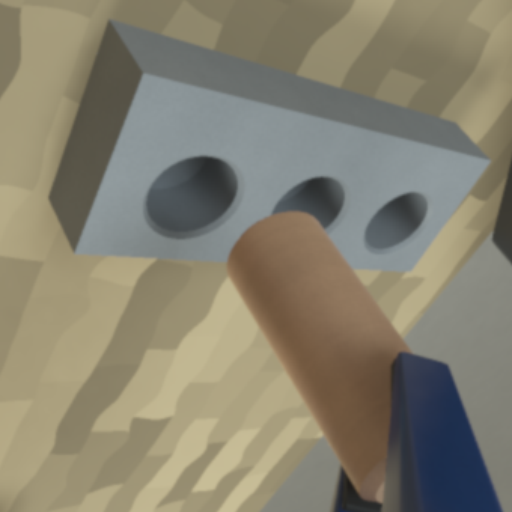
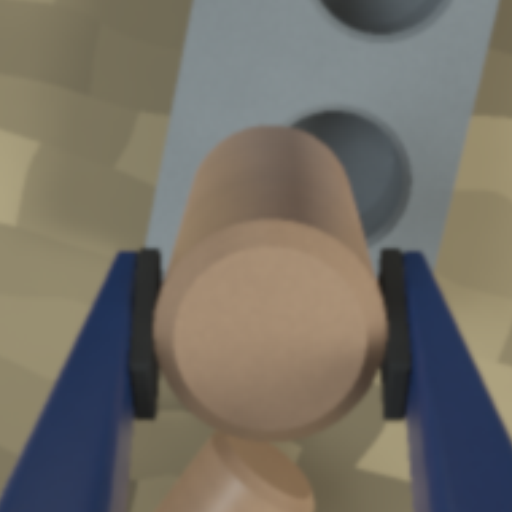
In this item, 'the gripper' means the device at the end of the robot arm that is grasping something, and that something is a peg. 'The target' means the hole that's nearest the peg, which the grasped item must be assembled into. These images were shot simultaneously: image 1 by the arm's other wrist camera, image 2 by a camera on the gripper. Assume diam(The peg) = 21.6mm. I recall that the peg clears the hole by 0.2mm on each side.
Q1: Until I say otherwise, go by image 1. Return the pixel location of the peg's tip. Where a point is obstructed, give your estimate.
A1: (271, 246)

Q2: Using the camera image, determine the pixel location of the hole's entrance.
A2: (195, 198)

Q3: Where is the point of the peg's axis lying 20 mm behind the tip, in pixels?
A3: (317, 315)

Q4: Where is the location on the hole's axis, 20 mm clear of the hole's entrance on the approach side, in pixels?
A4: (231, 257)

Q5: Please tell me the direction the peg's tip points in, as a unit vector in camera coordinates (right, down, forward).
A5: [-0.51, -0.73, 0.45]

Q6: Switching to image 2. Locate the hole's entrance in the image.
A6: (334, 181)

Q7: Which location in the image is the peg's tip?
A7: (270, 201)

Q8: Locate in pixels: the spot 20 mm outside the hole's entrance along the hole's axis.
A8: (342, 209)

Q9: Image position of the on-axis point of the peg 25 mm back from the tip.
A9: (270, 248)

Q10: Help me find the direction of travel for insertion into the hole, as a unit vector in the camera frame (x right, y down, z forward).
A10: [-0.01, -0.19, 0.98]

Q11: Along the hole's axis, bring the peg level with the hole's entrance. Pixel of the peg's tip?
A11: (268, 162)

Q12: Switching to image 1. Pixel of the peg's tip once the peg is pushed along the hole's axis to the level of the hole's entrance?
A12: (216, 162)

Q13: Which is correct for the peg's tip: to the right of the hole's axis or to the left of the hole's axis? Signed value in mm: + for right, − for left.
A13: +8

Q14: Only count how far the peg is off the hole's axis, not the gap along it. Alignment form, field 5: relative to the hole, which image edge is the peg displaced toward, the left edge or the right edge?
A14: Right edge

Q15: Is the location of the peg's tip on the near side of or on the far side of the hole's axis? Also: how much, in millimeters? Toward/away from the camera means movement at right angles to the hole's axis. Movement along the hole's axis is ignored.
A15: 6 mm to the near side

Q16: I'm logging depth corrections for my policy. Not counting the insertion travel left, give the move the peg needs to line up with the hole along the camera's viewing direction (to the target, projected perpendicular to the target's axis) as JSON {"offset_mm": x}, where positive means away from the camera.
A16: {"offset_mm": 6}

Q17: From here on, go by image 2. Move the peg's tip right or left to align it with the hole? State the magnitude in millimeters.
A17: 10 mm right
